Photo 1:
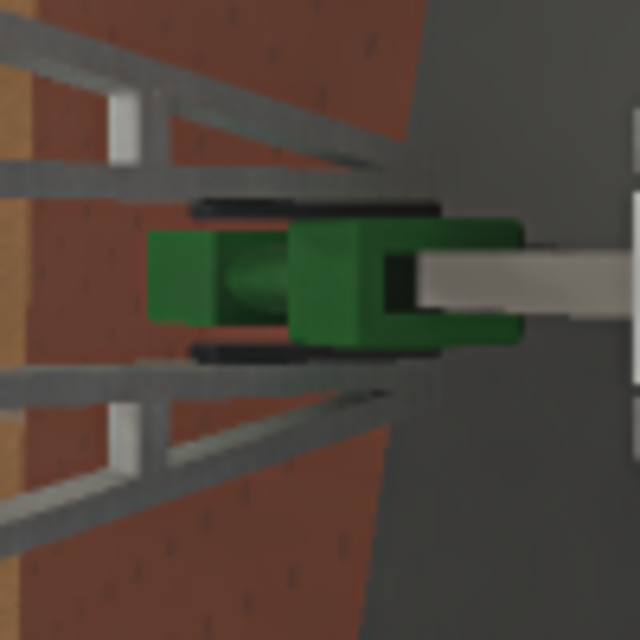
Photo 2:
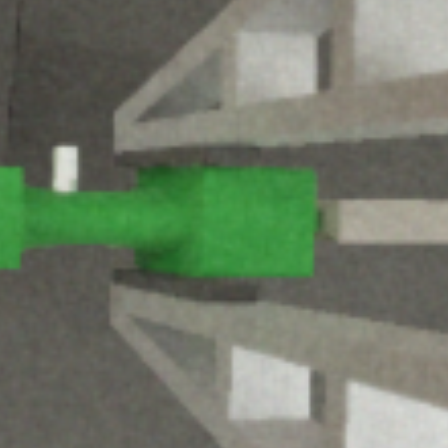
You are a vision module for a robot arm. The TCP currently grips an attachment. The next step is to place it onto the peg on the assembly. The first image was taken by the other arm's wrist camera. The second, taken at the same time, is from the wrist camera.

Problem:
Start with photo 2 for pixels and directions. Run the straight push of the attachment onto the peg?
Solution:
Yes. It's lined up and straight, so slide it straight on.
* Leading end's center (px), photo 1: [441, 283]
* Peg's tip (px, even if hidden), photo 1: [466, 279]
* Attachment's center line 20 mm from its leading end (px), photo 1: [324, 279]
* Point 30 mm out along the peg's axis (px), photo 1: [293, 275]
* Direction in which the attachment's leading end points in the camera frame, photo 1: [0.47, 0.00, -0.88]
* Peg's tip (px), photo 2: [303, 218]
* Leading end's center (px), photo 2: [273, 221]
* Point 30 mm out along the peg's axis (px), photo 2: [15, 214]
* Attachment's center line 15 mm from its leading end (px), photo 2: [132, 218]
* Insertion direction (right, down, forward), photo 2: [0.97, 0.02, 0.24]
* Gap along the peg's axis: 3.4 mm
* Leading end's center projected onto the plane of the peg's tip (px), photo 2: [304, 221]
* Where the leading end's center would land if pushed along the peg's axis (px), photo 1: [464, 283]

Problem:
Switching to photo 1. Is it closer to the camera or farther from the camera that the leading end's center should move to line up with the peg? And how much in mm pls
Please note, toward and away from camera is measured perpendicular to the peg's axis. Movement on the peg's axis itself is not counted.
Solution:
0.2 mm farther
